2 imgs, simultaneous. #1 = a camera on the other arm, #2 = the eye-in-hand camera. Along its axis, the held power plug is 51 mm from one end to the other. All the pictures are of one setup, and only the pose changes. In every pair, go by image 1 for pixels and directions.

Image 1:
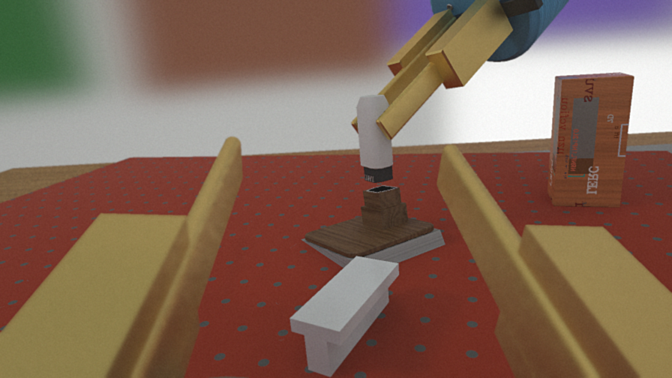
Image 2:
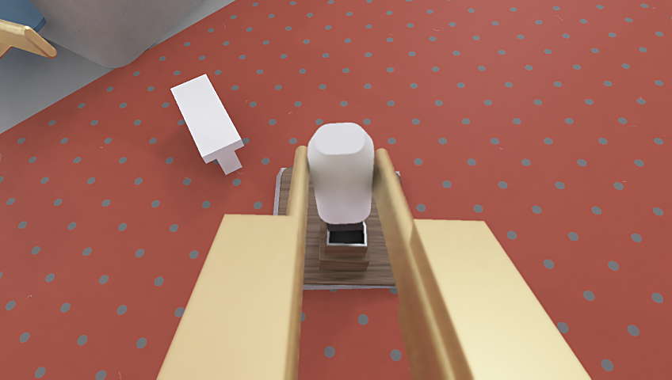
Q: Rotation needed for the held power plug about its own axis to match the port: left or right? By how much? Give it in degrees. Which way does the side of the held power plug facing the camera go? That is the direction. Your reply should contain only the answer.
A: Left, 2°

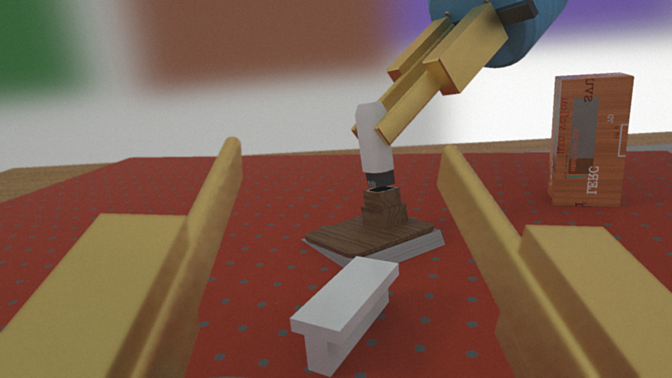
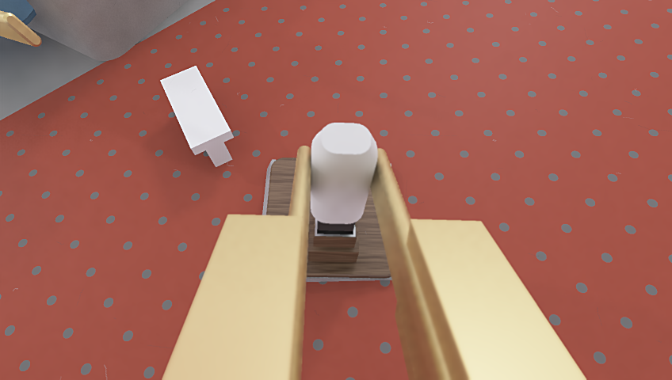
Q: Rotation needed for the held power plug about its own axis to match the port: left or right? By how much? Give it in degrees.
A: 0°

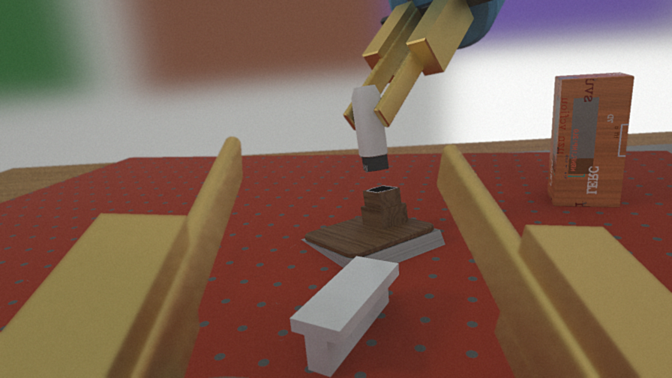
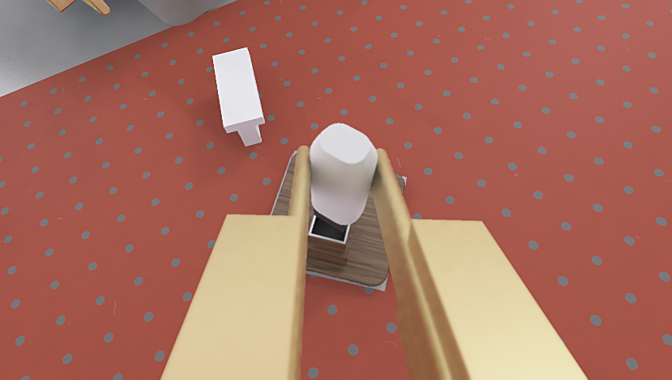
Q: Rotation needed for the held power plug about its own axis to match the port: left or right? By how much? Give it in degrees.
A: Right, 18°

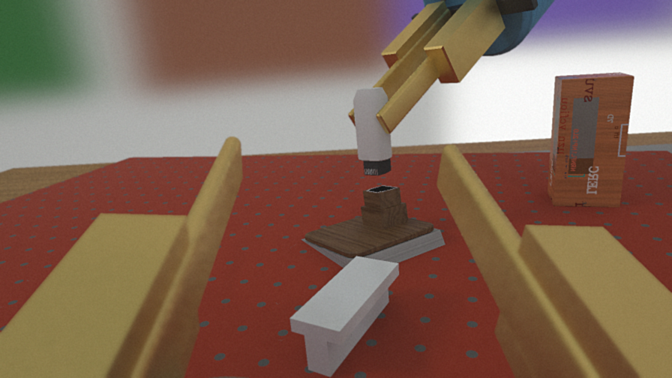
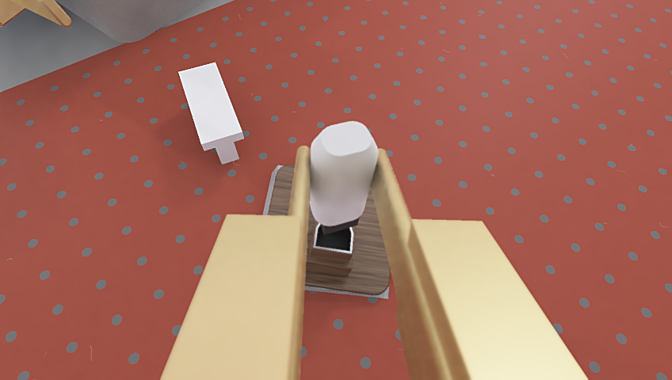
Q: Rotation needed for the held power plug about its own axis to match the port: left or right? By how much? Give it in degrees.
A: Left, 25°

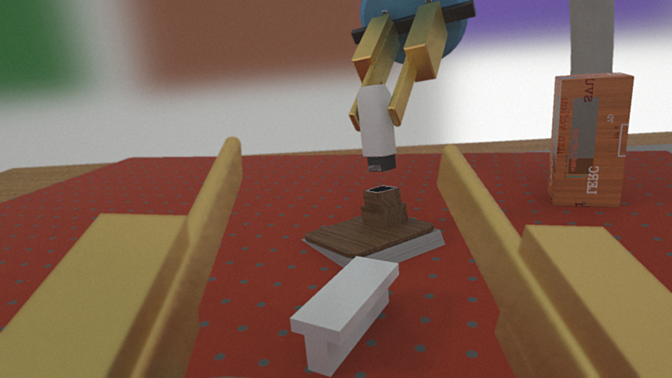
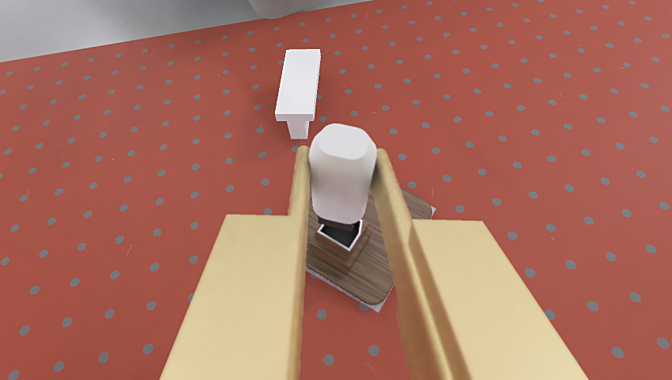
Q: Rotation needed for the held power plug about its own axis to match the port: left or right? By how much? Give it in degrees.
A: Left, 18°
